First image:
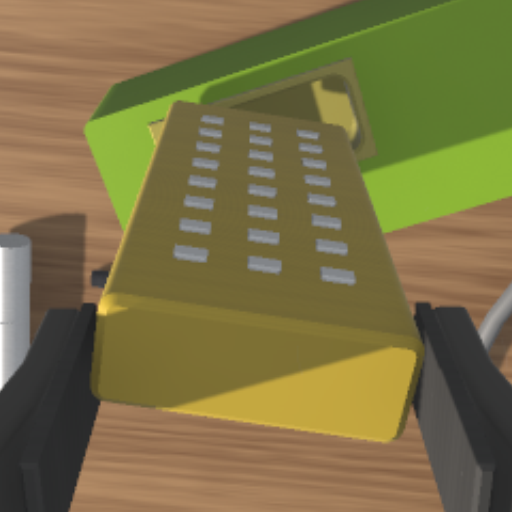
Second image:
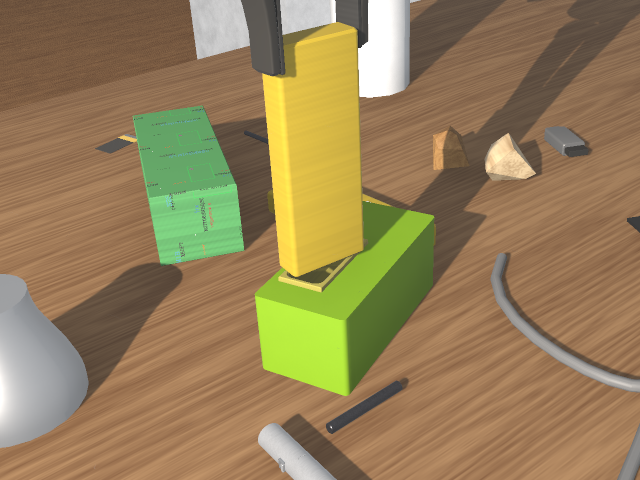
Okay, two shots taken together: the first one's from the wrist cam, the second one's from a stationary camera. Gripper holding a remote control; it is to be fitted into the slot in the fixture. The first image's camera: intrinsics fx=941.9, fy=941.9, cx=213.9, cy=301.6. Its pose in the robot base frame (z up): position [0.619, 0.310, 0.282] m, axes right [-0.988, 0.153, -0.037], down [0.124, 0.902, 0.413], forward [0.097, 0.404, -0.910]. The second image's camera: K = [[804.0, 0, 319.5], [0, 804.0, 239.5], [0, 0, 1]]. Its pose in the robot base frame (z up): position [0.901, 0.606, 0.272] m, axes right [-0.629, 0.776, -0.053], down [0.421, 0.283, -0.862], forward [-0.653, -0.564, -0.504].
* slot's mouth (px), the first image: (263, 140)
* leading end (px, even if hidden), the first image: (254, 144)
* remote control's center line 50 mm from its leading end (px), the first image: (254, 209)
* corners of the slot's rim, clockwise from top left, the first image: (161, 132), (344, 73), (365, 148), (187, 204)
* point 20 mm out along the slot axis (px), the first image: (264, 163)
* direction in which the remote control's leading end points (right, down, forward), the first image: [0.04, -0.41, 0.91]
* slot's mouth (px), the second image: (324, 257)
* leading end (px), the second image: (322, 258)
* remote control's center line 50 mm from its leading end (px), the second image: (317, 172)
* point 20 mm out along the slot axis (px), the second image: (322, 224)
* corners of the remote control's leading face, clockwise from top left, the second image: (281, 266), (346, 240), (362, 251), (296, 277)
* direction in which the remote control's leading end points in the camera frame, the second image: [0.05, 0.86, 0.50]
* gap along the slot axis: 0.7 mm
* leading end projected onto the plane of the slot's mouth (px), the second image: (322, 259)
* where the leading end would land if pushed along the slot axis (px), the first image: (254, 144)
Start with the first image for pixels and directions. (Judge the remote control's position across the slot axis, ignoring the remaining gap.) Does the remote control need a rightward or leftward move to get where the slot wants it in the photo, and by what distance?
Rightward, 2.3 mm
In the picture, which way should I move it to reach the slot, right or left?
right
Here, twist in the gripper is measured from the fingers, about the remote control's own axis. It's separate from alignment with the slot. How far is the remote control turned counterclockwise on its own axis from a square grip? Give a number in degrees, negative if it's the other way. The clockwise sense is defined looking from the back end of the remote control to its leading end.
-10
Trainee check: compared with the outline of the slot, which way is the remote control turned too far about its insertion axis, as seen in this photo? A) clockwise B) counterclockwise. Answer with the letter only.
A
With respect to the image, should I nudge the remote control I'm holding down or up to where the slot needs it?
up
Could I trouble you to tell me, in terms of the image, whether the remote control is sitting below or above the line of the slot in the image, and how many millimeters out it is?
Below, 0.9 mm
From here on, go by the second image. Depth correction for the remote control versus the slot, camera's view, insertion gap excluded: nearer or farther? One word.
farther
